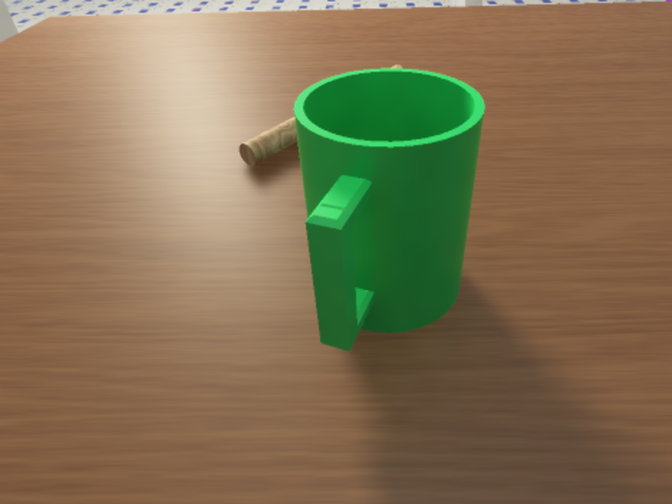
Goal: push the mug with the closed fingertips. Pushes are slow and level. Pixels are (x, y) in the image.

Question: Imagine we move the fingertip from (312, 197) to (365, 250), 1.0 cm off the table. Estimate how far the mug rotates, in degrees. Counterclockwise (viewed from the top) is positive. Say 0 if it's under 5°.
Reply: 0
